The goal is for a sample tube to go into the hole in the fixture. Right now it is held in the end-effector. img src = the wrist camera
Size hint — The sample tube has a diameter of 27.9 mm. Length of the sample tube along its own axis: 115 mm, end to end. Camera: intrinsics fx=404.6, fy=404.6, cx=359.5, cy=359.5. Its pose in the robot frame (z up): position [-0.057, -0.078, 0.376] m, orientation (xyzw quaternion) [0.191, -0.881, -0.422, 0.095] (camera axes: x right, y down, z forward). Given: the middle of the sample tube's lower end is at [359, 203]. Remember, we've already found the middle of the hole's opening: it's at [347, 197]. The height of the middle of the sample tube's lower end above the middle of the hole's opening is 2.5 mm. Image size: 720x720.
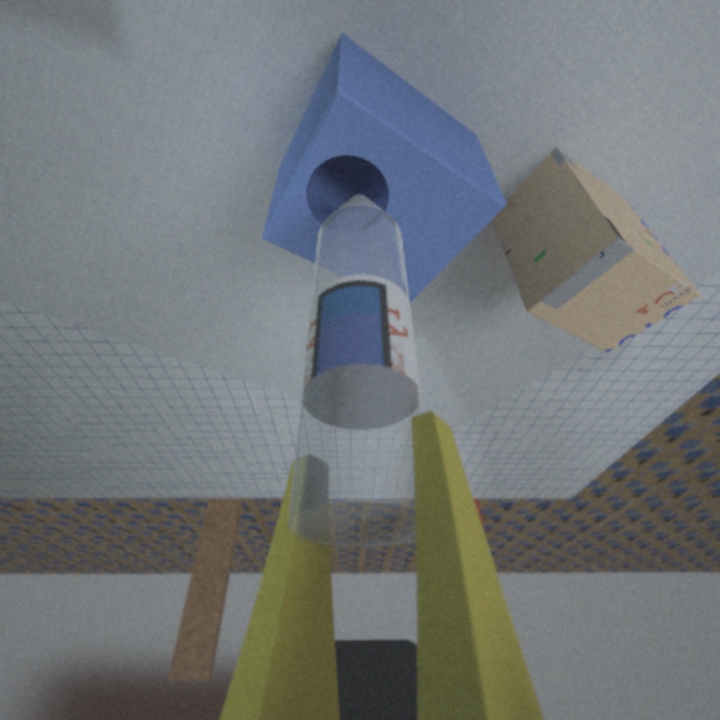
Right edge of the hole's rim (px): [388, 197]
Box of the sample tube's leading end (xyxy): [350, 194, 368, 212]
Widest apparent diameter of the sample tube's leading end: 19 px
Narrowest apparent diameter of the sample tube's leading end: 17 px
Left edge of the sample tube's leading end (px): [349, 203]
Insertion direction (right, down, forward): [-0.01, -0.78, 0.63]
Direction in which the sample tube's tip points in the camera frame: [-0.01, -0.78, 0.63]
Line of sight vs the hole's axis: 29°
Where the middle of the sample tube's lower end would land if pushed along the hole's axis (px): [359, 199]
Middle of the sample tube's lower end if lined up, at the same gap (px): [347, 200]

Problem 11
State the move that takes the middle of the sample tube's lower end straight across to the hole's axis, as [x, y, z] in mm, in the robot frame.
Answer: [4.4, 0.9, 0.0]

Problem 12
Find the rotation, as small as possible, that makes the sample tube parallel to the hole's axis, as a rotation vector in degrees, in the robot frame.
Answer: [0, 0, 0]

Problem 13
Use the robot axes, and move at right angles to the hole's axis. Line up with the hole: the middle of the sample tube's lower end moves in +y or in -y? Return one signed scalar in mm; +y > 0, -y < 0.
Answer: 1

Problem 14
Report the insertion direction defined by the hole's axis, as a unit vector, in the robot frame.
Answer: [0.00, 0.00, -1.00]

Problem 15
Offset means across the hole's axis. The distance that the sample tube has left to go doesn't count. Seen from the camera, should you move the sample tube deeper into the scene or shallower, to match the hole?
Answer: Shallower

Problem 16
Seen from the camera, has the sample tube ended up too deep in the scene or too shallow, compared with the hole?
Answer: Too deep
